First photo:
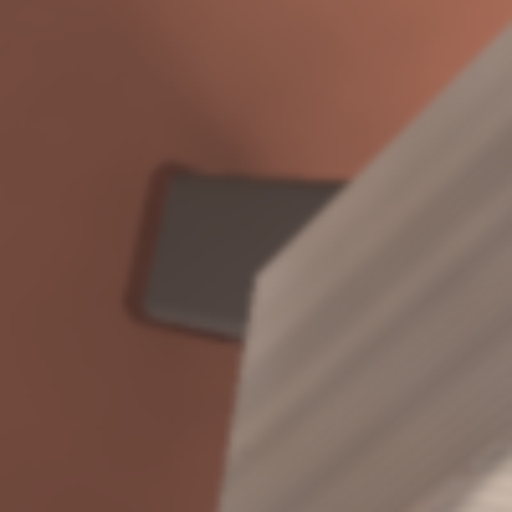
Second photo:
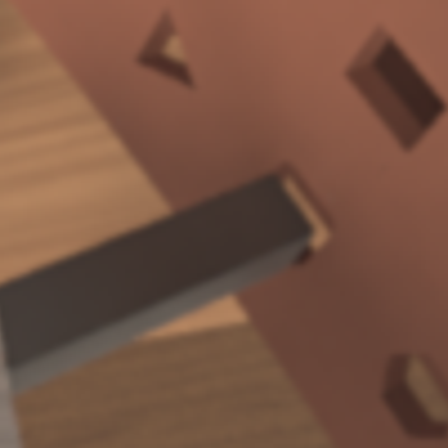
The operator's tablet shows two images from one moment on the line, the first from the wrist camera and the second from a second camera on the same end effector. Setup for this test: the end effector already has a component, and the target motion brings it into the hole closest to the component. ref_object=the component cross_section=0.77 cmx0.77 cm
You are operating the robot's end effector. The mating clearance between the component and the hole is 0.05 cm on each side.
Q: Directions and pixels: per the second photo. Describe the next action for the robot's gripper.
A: It's lined up and straight, so guide it straight in.

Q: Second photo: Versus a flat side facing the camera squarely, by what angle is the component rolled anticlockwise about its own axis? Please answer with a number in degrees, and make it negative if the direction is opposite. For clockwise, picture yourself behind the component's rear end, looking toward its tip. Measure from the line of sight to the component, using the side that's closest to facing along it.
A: +19

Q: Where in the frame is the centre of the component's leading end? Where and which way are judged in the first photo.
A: x=226, y=258

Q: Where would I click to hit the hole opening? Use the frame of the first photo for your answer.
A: x=213, y=255

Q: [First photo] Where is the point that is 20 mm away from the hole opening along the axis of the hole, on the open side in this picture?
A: x=359, y=273

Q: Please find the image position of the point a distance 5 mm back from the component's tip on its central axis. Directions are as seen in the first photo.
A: x=260, y=262

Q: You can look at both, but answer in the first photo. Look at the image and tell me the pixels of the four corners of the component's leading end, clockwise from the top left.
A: x=173, y=168, x=309, y=201, x=278, y=345, x=141, y=315

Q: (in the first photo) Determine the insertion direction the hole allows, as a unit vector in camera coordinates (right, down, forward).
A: [-0.41, -0.07, 0.91]

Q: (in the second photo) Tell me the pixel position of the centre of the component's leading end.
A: x=277, y=222

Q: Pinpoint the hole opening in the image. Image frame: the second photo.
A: x=291, y=215

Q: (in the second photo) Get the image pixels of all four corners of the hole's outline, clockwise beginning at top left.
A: x=285, y=156, x=337, y=225, x=295, y=272, x=247, y=205

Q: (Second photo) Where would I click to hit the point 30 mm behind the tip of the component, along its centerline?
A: x=55, y=319

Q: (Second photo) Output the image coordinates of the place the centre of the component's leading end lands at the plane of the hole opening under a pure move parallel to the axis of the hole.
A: x=291, y=216

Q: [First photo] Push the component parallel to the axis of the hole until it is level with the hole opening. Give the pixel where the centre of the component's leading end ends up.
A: x=211, y=256
